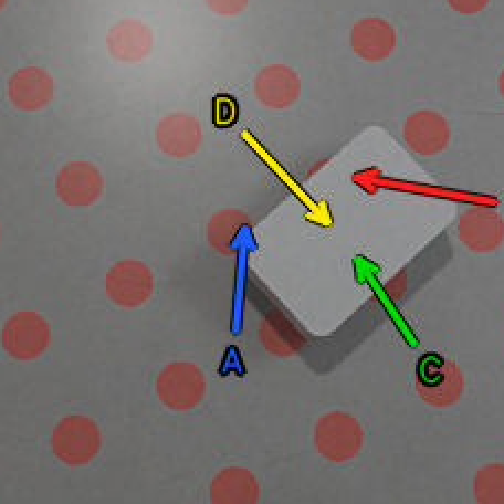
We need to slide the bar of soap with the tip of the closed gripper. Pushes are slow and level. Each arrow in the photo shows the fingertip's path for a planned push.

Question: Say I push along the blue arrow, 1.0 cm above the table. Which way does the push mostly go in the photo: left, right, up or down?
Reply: up

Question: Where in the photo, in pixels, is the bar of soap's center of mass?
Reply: [343, 234]

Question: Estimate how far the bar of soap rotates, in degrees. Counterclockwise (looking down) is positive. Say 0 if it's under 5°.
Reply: -24
